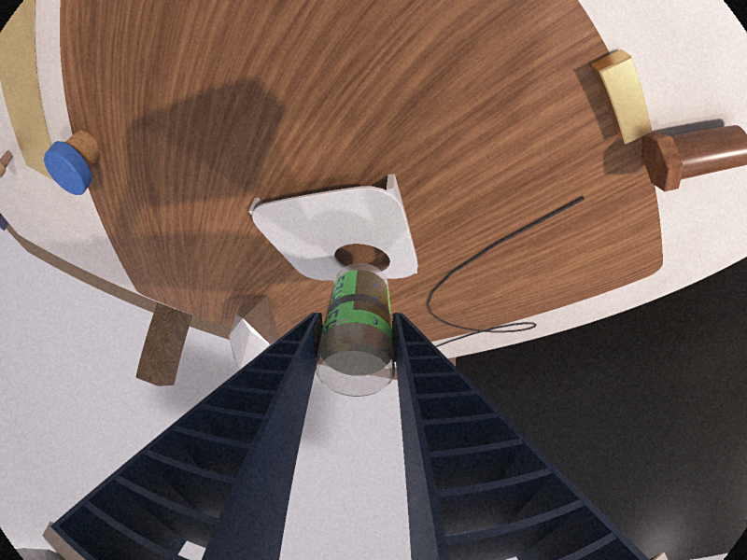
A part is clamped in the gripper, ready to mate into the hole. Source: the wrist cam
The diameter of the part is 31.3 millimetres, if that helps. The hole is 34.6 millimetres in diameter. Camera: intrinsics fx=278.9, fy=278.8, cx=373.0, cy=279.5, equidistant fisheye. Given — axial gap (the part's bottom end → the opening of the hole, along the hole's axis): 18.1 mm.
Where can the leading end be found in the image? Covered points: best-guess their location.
(360, 285)
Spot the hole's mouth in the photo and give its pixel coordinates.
(362, 259)
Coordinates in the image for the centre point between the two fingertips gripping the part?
(357, 327)
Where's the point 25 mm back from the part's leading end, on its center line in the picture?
(359, 311)
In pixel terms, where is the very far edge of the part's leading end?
(358, 305)
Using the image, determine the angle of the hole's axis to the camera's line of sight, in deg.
59
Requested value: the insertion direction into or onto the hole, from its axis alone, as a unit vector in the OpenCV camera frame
[0.11, -0.88, 0.45]
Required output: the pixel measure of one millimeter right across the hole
1.6
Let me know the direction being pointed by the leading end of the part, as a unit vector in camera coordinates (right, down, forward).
[0.00, -0.50, 0.87]
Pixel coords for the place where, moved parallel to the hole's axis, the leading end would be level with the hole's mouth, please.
(364, 259)
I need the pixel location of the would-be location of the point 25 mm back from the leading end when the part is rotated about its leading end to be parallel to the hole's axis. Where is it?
(355, 326)
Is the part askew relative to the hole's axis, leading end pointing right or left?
Left
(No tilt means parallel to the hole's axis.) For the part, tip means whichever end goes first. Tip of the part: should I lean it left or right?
Right.
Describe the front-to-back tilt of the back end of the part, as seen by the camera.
Leaning toward the camera
